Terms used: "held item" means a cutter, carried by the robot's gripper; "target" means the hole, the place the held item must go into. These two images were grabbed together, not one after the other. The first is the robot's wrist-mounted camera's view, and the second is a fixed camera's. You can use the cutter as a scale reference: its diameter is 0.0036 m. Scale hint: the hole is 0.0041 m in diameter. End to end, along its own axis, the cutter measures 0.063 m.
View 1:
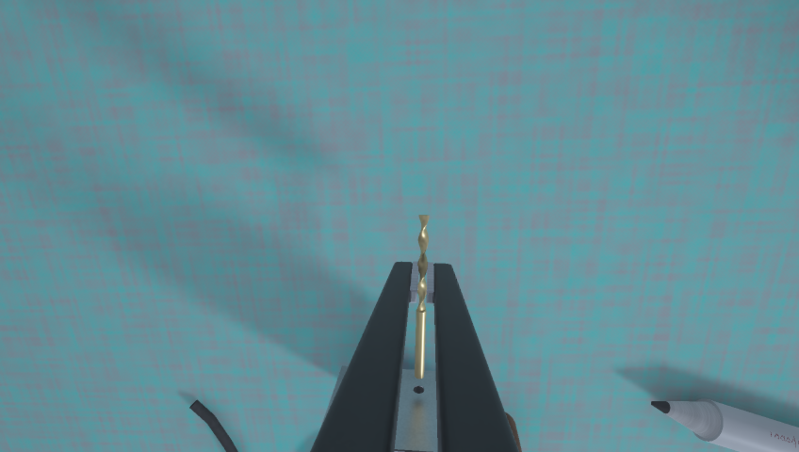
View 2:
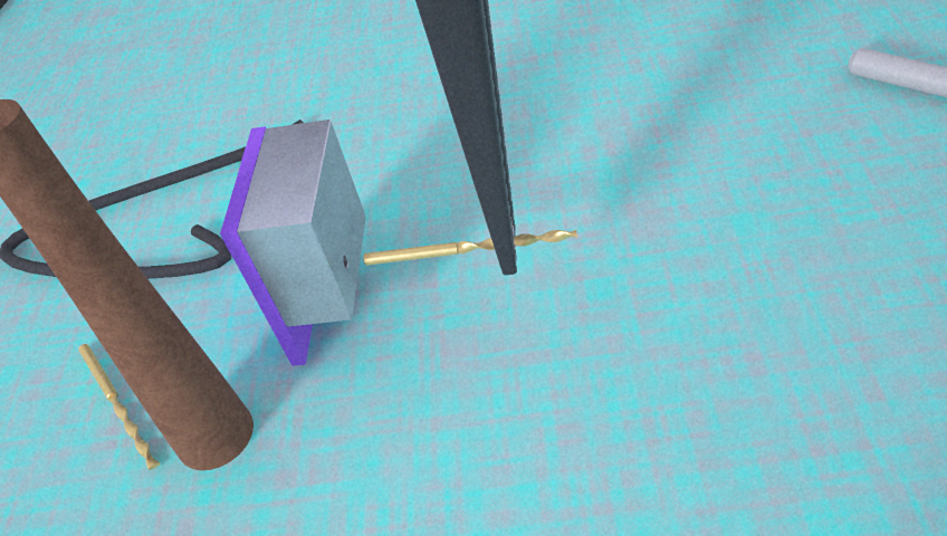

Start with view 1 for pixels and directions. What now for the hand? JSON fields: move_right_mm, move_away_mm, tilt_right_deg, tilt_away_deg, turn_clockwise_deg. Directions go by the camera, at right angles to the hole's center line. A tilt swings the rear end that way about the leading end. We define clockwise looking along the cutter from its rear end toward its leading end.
{"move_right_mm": 0.0, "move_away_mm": 0.0, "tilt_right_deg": 0, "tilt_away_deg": 0, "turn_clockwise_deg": 0}
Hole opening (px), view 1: [418, 389]
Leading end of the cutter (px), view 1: [419, 376]
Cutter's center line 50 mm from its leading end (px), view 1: [422, 252]
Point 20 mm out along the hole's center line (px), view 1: [420, 344]
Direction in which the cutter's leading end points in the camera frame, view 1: [-0.01, 0.96, 0.29]
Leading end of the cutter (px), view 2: [364, 259]
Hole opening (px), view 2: [345, 261]
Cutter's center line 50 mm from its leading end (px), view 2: [531, 239]
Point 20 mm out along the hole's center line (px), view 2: [410, 253]
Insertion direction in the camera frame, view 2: [-0.98, 0.11, 0.13]
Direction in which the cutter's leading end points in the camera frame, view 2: [-0.99, 0.12, 0.13]
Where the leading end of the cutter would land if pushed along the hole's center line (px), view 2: [345, 261]
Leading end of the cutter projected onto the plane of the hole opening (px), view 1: [418, 389]
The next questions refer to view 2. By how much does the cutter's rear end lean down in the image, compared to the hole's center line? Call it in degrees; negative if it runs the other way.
0
